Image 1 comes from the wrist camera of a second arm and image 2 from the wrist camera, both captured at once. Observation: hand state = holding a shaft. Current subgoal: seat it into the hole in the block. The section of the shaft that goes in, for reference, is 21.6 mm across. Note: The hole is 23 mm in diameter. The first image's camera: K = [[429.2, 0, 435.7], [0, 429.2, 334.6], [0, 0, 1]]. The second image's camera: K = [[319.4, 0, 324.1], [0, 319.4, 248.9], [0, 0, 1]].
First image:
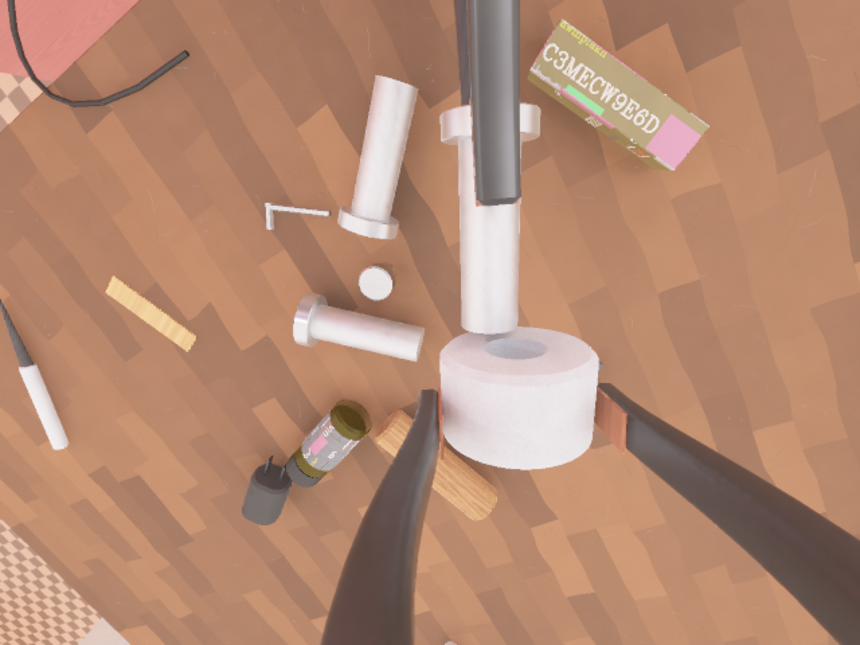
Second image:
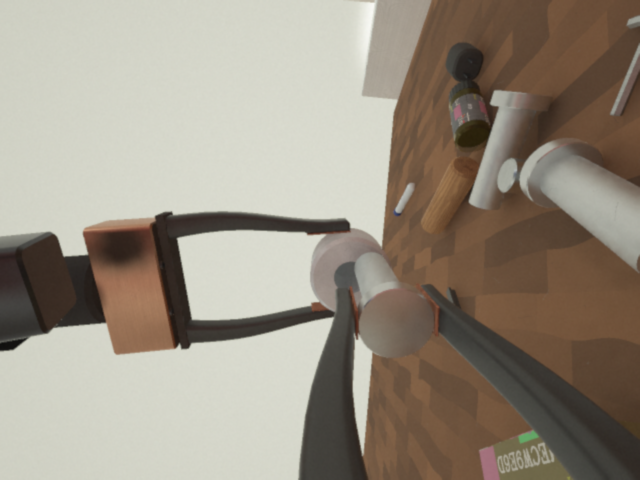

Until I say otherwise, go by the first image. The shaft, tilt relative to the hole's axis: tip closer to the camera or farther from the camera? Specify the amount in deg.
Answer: 0 degrees

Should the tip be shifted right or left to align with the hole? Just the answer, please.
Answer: Right

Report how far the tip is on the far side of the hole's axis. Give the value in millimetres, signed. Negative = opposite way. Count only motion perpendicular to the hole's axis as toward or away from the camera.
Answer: 12
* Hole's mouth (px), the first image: (515, 347)
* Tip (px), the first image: (489, 325)
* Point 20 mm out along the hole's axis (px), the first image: (516, 294)
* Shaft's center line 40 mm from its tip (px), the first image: (489, 219)
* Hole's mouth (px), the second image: (350, 277)
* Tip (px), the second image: (370, 268)
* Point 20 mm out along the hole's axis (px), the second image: (353, 289)
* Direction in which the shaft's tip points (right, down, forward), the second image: [-0.01, -0.27, 0.96]
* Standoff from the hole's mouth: 5 mm
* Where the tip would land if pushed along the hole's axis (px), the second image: (369, 265)
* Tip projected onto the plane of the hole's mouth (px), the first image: (489, 337)

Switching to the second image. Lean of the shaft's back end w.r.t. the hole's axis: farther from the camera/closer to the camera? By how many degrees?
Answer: 0 degrees

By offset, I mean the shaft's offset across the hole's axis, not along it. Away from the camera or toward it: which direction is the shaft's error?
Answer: Toward the camera.

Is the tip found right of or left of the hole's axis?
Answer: Right
